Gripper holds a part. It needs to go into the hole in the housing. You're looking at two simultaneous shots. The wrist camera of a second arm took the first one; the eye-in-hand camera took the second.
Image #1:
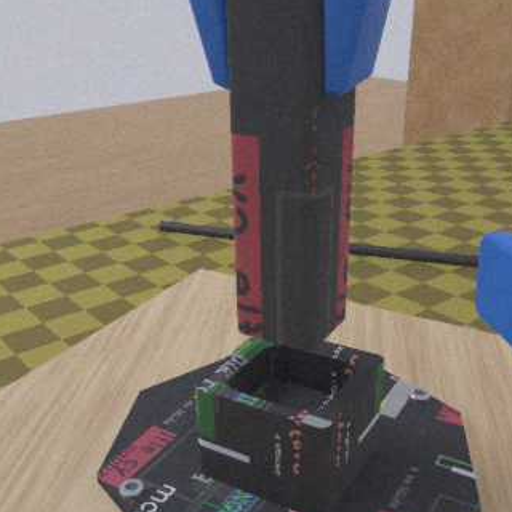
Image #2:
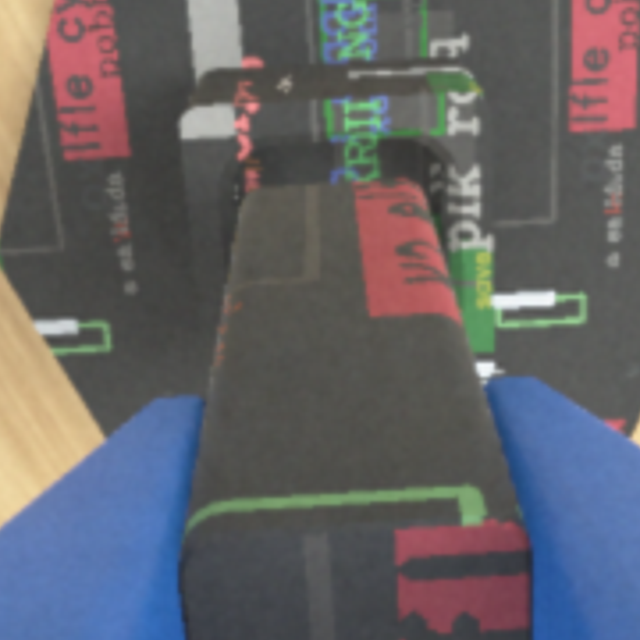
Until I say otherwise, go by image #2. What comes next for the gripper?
It's lined up and straight, so push it straight in.
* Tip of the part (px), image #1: x=292, y=324
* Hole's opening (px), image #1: x=291, y=371
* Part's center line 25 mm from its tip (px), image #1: x=292, y=227
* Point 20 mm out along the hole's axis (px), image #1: x=292, y=301
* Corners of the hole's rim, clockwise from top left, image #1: x=219, y=381, x=271, y=337, x=360, y=360, x=315, y=411
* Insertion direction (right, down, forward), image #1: [0.03, 0.89, 0.46]
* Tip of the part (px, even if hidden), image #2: x=337, y=274
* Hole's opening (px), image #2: x=343, y=253
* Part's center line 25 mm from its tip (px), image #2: x=341, y=347
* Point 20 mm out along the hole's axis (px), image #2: x=347, y=303
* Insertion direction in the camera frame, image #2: [-0.05, -0.46, 0.89]
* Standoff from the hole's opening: 15 mm
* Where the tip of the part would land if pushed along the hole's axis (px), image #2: x=335, y=239
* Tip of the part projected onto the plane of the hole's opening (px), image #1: x=291, y=375

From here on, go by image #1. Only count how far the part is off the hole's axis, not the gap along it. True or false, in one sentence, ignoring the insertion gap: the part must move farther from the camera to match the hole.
True, it must move farther from the camera.
